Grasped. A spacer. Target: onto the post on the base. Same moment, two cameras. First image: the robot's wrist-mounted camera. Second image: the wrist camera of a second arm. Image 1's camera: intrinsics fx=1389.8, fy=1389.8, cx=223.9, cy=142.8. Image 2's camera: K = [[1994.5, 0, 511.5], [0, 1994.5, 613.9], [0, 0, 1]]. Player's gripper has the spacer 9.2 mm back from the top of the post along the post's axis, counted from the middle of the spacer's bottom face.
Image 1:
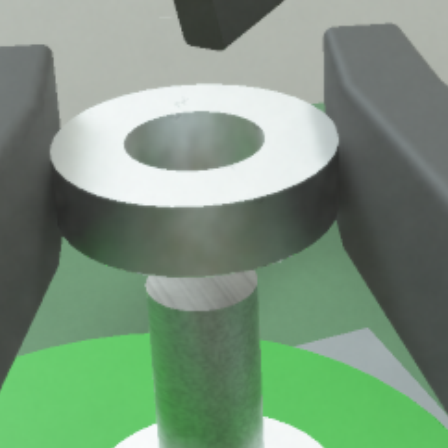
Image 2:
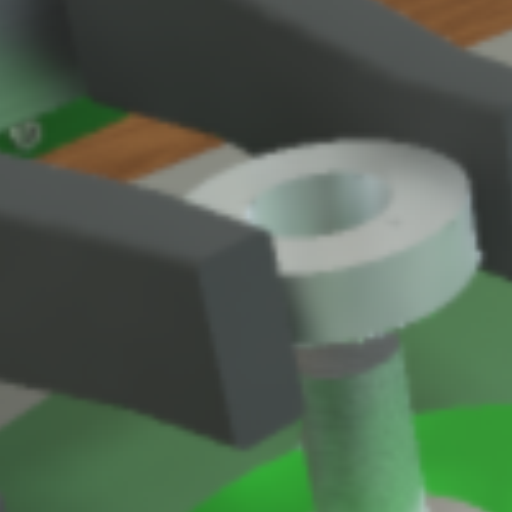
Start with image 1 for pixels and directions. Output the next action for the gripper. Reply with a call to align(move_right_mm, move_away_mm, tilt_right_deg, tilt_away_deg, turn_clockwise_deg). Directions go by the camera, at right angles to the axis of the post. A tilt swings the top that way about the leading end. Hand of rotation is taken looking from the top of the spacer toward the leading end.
align(-0.1, -0.7, 0, 0, 0)
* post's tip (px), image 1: (201, 281)
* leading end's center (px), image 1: (198, 207)
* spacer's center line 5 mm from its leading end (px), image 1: (195, 167)
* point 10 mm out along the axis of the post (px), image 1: (197, 204)
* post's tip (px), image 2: (342, 348)
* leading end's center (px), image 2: (332, 275)
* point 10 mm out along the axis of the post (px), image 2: (327, 267)
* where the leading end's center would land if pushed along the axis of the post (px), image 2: (345, 350)
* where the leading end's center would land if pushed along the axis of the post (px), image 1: (202, 278)
